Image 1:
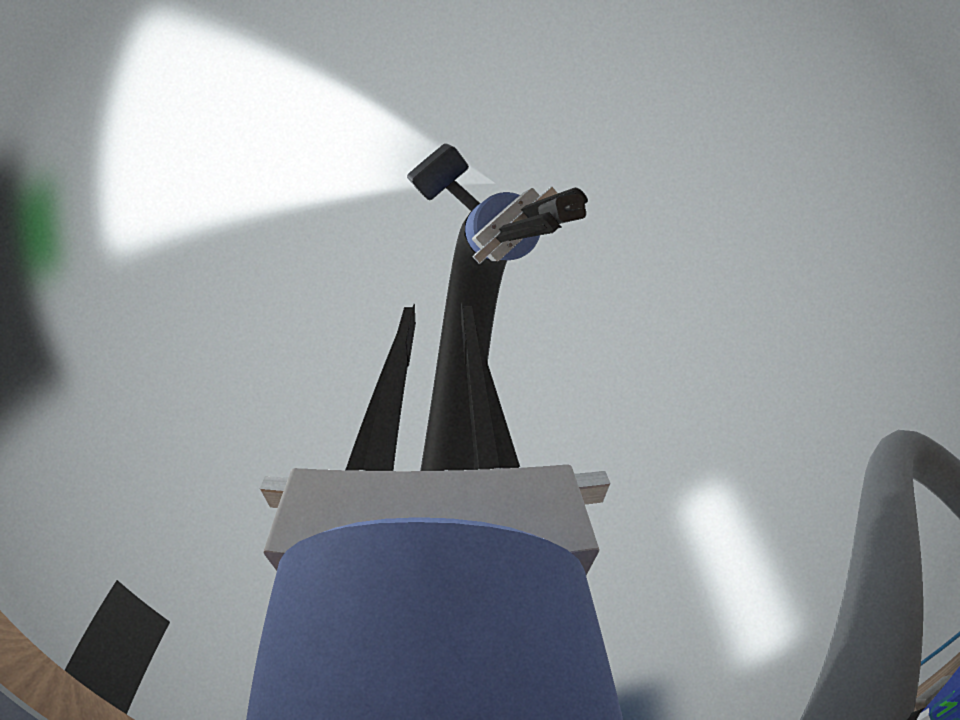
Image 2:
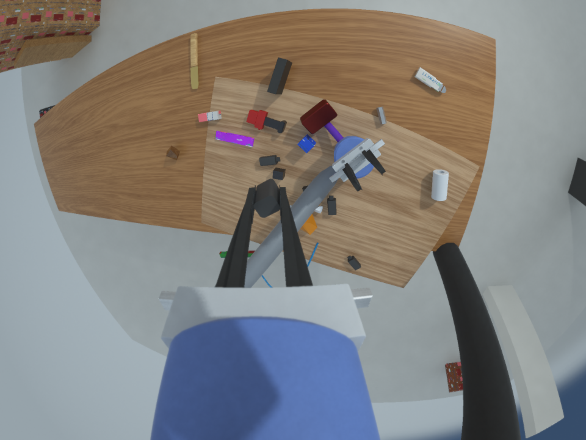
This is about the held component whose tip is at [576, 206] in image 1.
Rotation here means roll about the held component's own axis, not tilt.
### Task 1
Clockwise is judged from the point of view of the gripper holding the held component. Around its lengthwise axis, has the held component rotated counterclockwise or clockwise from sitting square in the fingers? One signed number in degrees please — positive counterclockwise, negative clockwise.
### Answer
+28.9
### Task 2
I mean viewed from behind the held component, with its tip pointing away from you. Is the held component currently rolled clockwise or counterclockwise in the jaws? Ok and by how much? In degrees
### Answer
28.9 degrees counterclockwise
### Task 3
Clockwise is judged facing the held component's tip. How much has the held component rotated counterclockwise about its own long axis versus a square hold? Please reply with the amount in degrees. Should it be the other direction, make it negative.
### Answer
-28.9
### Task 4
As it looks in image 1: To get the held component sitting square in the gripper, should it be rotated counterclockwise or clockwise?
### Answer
Counterclockwise
